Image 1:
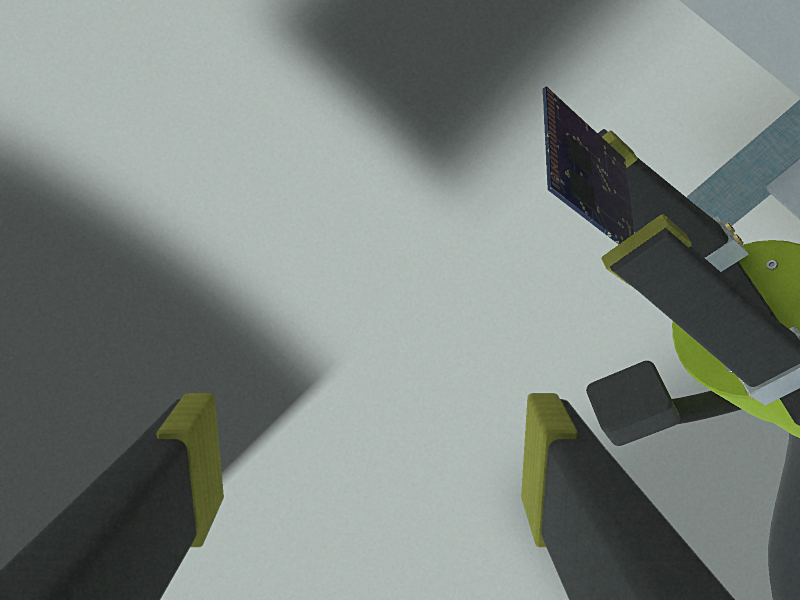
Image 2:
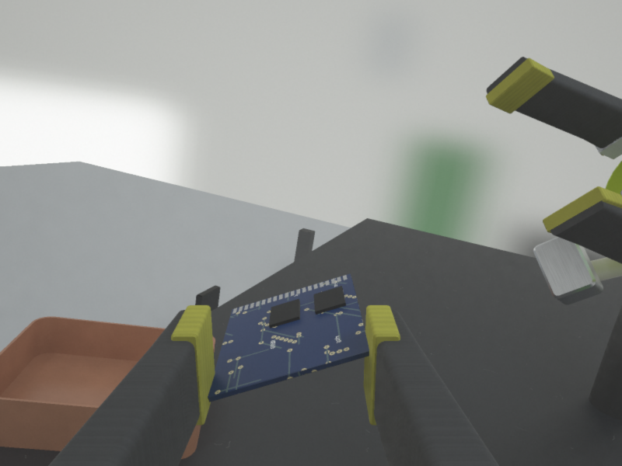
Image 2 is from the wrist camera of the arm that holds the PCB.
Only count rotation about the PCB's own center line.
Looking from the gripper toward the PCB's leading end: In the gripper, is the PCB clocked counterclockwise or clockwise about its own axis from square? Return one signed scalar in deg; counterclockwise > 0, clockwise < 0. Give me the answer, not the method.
18

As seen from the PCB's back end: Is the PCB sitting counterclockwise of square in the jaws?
Yes
